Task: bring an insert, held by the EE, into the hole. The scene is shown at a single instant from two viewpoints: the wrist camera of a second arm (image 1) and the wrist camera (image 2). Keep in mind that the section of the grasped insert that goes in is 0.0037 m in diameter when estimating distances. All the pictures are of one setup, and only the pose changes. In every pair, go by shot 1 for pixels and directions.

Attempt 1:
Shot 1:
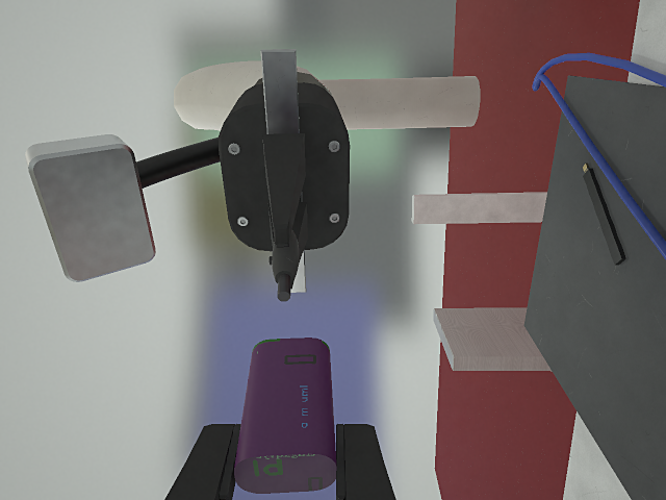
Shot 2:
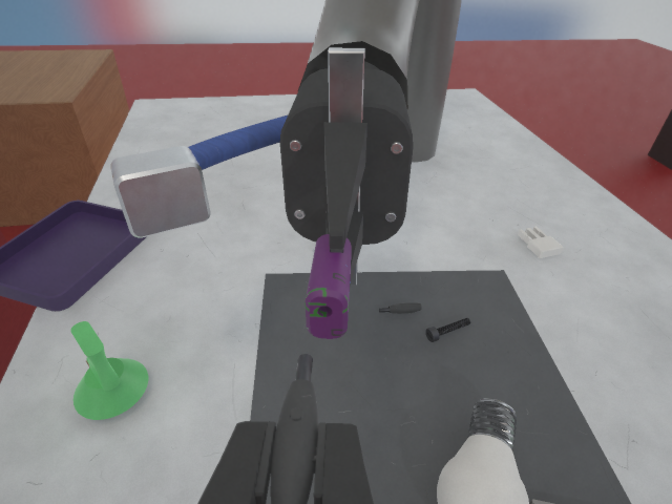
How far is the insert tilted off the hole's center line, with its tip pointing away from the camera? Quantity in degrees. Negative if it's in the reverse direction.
-2

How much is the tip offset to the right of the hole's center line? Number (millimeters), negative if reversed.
-0.3

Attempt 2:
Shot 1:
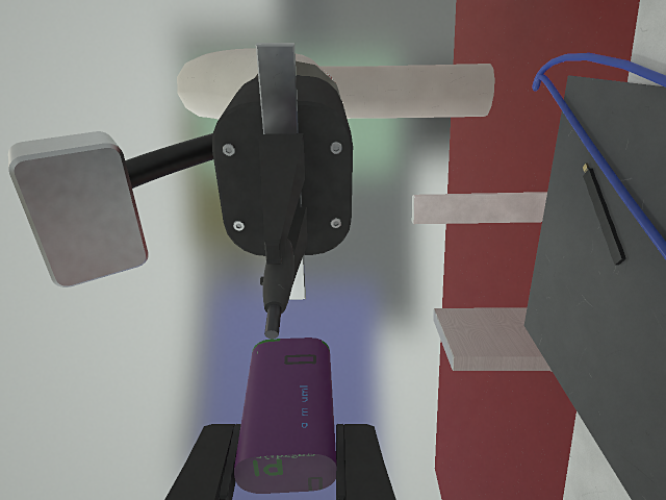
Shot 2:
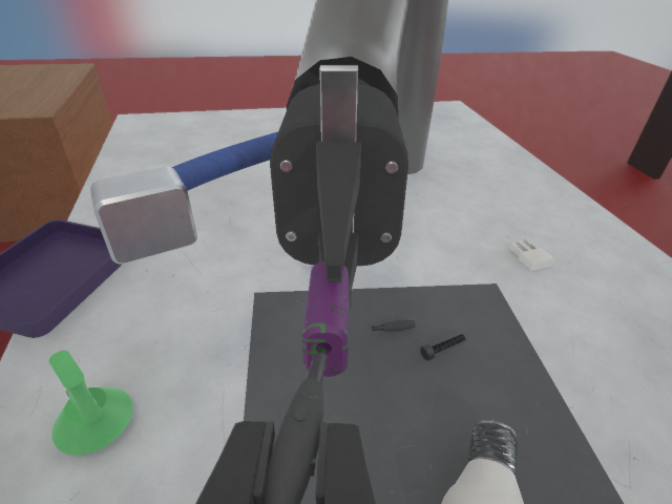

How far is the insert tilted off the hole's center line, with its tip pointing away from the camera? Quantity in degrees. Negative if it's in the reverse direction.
9

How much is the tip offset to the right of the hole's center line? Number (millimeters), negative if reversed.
-2.6

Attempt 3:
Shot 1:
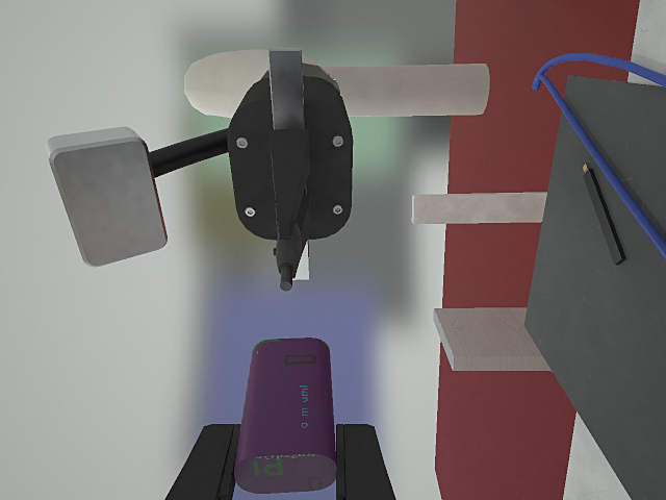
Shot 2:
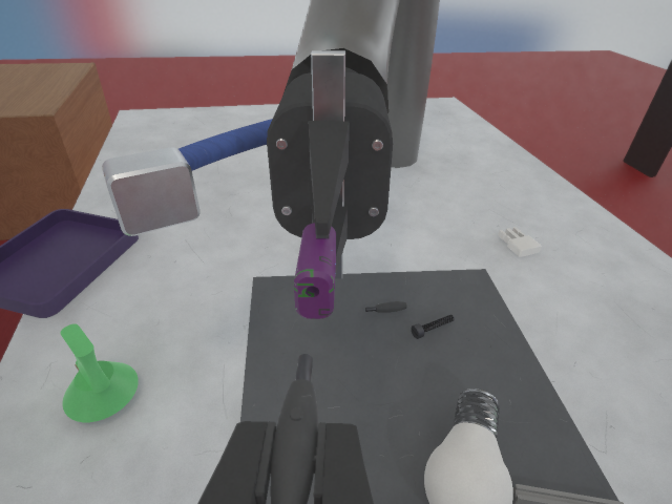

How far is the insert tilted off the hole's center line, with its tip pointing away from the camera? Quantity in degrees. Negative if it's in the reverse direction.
0

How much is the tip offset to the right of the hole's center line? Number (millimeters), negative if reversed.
0.1

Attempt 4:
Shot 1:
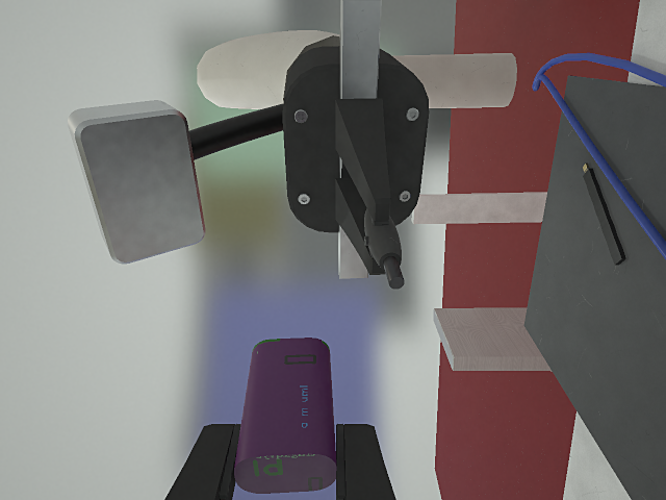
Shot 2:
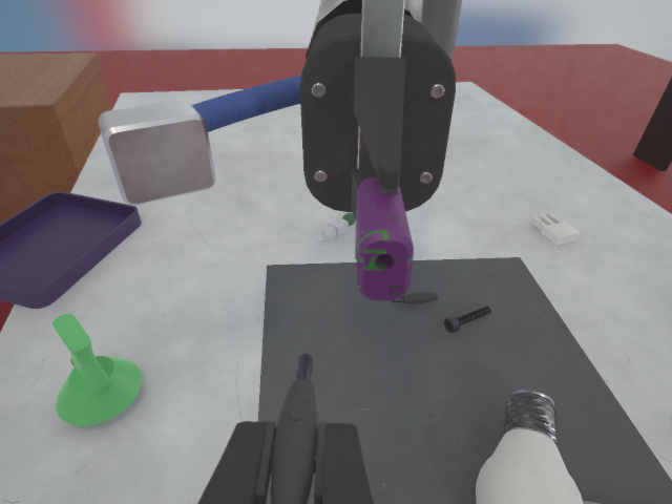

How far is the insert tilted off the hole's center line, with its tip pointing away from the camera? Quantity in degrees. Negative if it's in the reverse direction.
0

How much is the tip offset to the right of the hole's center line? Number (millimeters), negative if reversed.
28.7
